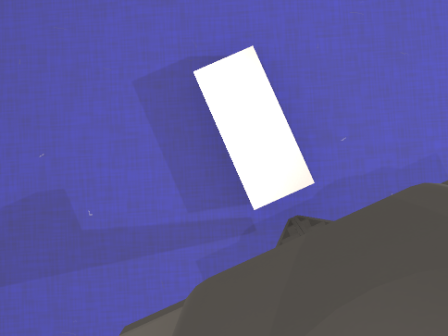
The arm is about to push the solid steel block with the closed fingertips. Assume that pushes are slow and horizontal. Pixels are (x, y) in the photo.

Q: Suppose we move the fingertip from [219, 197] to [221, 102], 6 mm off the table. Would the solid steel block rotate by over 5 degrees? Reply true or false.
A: true
